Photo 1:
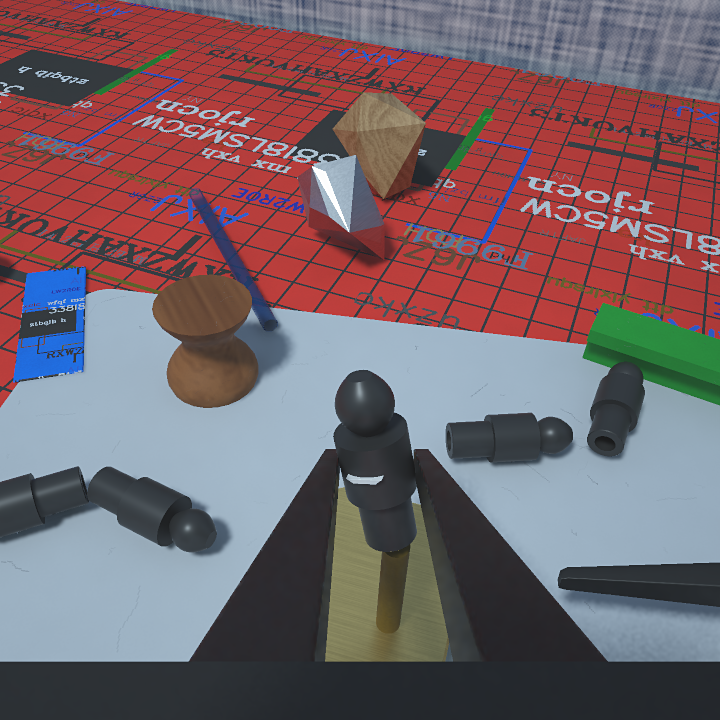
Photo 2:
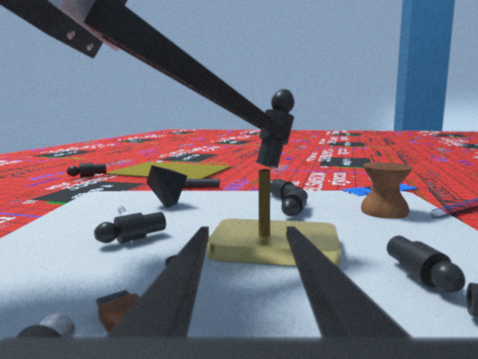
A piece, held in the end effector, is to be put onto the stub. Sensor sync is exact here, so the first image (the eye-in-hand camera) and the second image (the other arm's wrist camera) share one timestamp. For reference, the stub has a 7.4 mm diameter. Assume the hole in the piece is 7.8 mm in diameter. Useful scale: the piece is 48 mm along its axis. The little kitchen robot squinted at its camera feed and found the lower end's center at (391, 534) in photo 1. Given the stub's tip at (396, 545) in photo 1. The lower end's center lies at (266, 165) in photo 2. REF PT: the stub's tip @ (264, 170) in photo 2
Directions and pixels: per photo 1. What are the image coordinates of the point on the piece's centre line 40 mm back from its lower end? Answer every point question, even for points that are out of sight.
(365, 404)
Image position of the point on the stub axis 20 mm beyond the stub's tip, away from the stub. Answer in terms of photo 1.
(401, 500)
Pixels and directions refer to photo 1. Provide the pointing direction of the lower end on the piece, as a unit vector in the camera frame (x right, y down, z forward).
[0.18, 0.88, 0.43]
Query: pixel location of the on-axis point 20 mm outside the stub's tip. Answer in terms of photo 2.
(264, 137)
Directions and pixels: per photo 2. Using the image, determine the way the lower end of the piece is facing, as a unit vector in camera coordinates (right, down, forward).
[-0.25, 0.97, -0.04]
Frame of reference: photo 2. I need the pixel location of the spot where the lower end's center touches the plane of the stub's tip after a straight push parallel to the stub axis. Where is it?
(266, 169)
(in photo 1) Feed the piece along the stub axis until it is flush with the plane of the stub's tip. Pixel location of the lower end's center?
(390, 539)
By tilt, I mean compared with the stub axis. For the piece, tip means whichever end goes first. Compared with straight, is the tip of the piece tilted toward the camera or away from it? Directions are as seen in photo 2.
The tip is tilted 15° toward the camera.
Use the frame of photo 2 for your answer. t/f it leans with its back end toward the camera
false
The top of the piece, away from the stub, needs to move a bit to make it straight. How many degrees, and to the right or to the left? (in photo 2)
14° to the left
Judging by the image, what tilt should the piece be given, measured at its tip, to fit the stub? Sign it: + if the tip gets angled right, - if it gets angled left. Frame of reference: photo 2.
14°
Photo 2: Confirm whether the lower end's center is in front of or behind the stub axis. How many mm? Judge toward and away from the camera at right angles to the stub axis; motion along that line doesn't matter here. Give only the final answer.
Behind, 1.8 mm
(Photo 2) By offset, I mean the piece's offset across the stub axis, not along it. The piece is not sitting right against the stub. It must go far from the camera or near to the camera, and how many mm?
Near to the camera, by 1.8 mm.
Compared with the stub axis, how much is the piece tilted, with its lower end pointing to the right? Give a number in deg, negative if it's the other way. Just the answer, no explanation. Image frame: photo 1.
14
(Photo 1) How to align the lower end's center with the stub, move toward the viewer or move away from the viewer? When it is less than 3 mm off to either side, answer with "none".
none
